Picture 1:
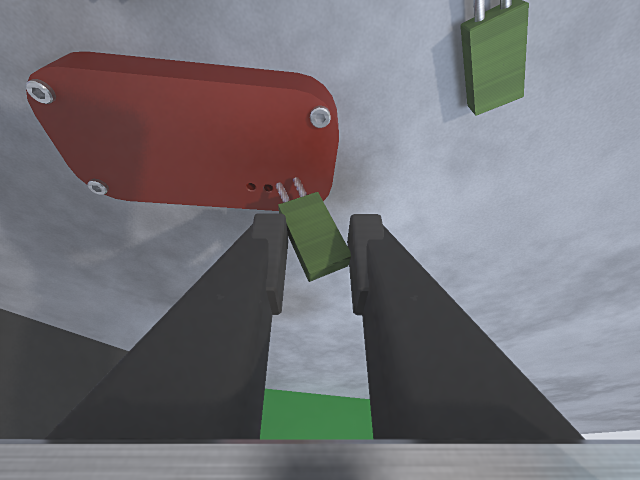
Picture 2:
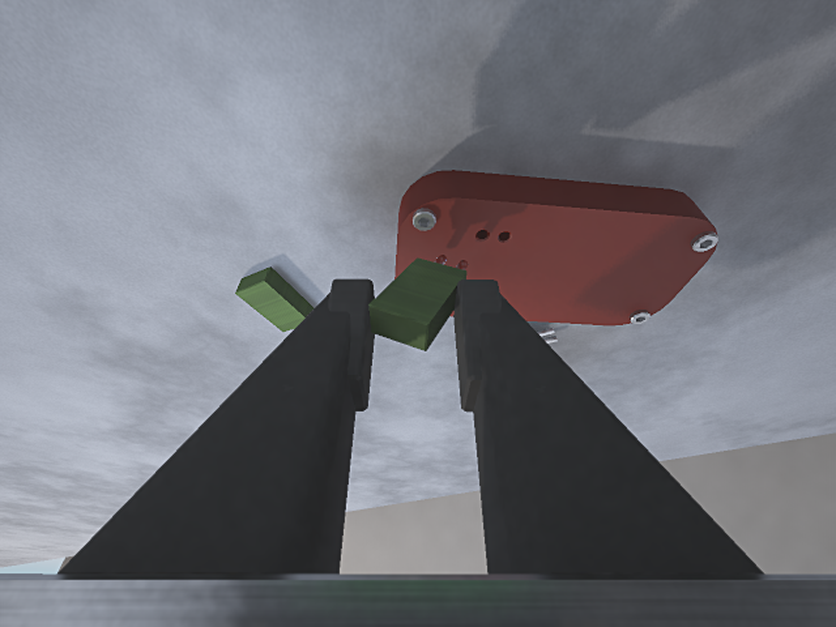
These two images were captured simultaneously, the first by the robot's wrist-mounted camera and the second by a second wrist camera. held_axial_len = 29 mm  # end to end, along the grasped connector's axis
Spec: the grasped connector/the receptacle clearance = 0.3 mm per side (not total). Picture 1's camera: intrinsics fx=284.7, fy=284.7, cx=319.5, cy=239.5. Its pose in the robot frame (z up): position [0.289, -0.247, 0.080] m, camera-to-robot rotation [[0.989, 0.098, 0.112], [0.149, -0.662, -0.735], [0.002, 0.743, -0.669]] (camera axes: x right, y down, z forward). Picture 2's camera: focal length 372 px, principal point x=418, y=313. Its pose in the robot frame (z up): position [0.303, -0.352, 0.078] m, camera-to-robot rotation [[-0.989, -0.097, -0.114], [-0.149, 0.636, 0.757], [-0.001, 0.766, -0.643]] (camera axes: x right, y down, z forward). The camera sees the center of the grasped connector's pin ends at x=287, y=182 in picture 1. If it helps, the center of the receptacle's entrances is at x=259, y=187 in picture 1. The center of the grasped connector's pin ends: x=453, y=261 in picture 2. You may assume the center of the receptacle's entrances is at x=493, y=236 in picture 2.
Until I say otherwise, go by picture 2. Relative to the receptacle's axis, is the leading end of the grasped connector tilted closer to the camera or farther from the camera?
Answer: farther
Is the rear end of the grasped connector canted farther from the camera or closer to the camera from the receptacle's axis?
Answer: closer
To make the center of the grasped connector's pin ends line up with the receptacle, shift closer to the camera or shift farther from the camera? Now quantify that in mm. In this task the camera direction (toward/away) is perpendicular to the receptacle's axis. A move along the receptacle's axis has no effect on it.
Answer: 2.4 mm closer
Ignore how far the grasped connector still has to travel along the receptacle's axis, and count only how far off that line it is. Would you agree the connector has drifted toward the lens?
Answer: No
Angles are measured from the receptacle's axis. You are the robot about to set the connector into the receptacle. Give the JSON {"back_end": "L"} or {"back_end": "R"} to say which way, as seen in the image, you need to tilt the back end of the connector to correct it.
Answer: {"back_end": "R"}
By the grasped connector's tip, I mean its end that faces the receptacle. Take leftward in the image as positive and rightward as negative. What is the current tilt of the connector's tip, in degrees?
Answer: -20°
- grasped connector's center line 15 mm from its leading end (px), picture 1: x=308, y=225
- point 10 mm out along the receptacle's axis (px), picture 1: x=254, y=210
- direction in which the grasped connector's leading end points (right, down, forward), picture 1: [-0.41, -0.82, 0.40]
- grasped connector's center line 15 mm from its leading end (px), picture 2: x=427, y=291
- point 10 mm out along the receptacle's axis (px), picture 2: x=500, y=266
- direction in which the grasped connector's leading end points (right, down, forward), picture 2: [0.41, -0.51, 0.76]
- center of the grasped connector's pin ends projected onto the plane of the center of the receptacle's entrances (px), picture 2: x=452, y=251
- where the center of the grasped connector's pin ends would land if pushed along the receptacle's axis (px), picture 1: x=288, y=175
